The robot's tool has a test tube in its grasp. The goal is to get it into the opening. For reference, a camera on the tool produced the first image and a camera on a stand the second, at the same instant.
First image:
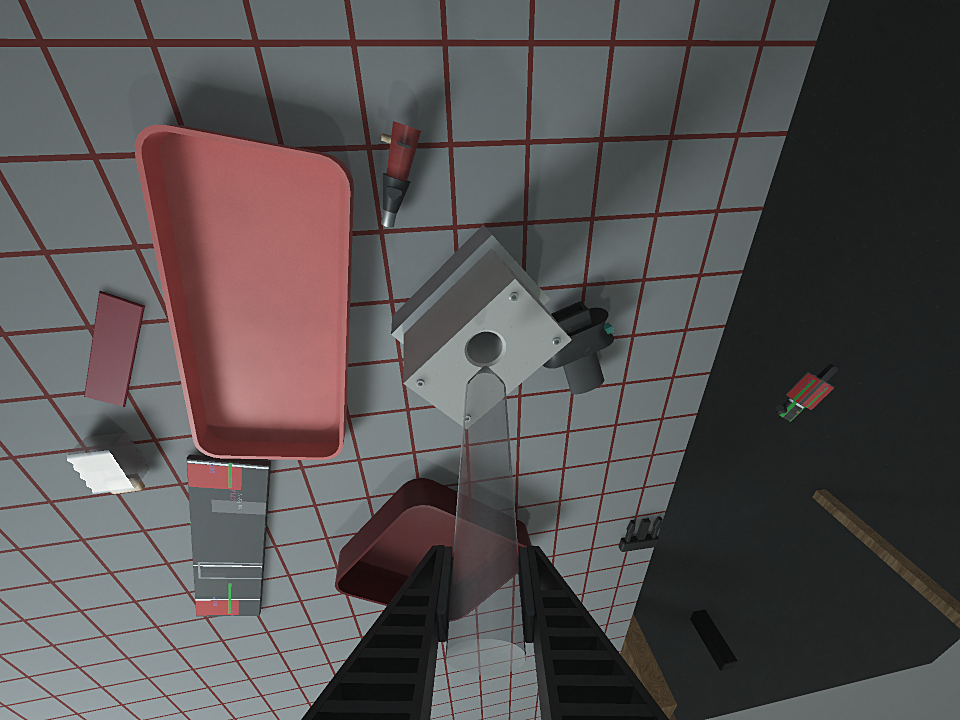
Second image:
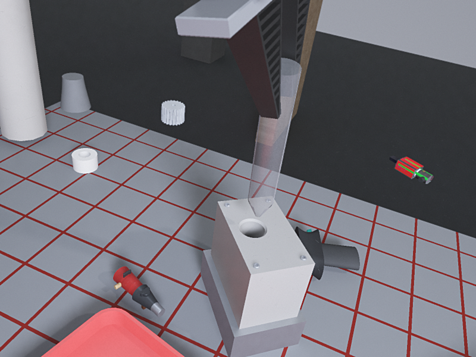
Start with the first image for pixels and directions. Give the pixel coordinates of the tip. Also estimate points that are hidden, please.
[485, 370]

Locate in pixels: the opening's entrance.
[485, 349]

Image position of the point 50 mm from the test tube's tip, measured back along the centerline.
[485, 454]

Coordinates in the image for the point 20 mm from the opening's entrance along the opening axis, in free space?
[494, 371]

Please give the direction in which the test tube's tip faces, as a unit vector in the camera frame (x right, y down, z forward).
[0.01, -0.52, 0.85]

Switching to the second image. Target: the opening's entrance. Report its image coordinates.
[252, 228]

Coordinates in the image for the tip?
[258, 214]

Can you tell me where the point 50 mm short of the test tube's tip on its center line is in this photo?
[268, 156]

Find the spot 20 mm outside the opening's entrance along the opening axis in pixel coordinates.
[257, 204]

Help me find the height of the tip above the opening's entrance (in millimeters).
14.3 mm

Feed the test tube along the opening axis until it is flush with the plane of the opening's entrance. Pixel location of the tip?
[254, 231]

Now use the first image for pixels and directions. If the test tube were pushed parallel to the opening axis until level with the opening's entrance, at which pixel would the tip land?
[480, 354]

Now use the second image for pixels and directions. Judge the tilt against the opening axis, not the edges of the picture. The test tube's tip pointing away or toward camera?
away

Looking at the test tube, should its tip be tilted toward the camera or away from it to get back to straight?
toward

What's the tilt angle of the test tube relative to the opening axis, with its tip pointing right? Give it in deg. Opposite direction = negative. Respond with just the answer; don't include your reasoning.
1.2

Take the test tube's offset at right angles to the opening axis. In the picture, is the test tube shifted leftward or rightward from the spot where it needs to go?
It's shifted rightward.

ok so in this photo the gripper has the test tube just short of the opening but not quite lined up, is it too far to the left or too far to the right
too far to the right

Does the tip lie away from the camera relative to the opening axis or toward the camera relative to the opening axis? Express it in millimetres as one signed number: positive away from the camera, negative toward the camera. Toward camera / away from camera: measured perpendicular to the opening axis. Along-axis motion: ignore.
-3.0

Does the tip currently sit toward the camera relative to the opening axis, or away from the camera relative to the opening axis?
toward
